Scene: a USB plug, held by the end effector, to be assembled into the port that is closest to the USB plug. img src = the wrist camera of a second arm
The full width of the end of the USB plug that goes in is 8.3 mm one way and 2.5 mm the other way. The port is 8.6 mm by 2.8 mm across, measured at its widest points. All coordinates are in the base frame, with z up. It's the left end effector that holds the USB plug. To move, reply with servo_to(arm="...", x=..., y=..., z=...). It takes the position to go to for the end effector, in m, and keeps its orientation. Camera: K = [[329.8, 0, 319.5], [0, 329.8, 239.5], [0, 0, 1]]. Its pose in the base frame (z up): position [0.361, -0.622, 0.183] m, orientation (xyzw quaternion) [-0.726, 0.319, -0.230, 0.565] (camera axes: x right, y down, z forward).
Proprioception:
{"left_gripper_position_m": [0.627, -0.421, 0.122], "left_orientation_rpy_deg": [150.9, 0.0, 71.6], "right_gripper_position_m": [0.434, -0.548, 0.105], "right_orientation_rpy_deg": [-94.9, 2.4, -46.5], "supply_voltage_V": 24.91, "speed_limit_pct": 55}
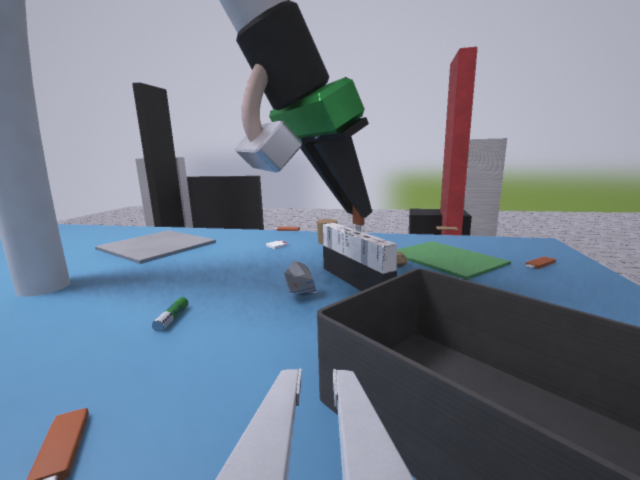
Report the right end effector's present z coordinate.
0.105
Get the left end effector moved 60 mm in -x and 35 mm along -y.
servo_to(arm="left", x=0.567, y=-0.456, z=0.122)
